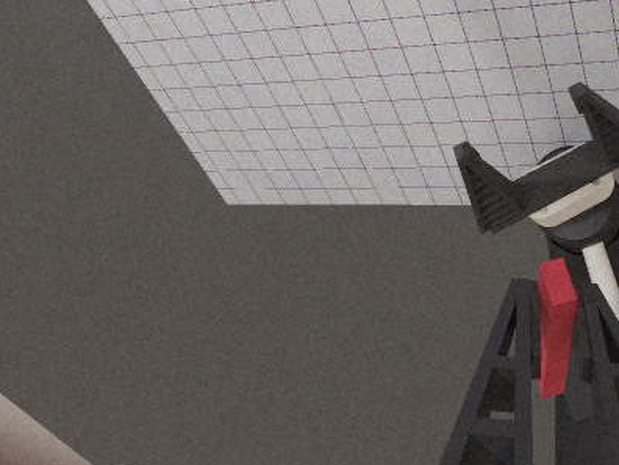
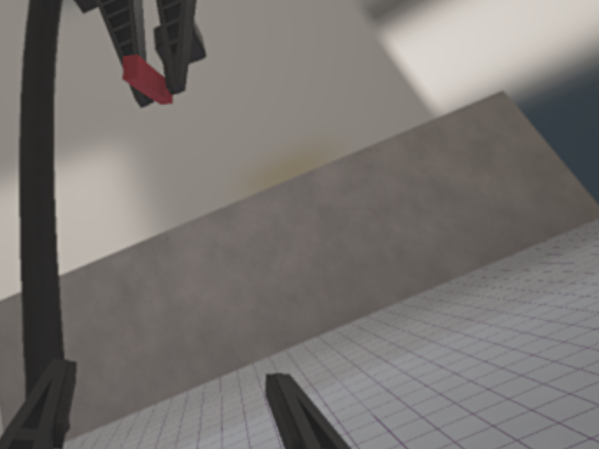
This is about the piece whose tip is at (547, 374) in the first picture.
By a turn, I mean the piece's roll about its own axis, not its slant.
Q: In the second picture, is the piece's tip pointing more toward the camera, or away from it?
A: toward

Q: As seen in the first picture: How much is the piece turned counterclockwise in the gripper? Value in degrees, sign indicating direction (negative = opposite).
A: 17

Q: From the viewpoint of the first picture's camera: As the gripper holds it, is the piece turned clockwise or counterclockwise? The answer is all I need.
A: counterclockwise
